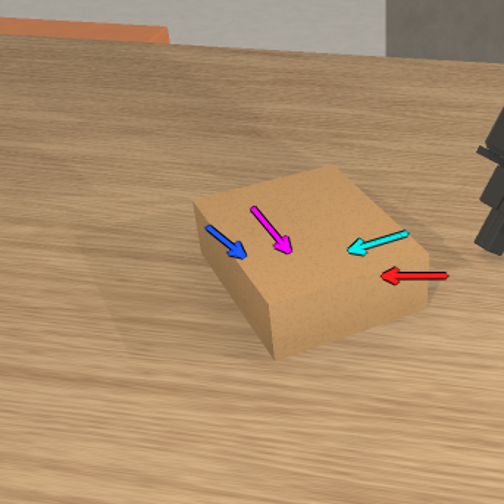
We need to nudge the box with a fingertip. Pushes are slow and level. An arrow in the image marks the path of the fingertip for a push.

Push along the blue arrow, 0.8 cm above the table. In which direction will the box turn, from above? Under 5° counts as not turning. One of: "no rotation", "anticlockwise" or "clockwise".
anticlockwise
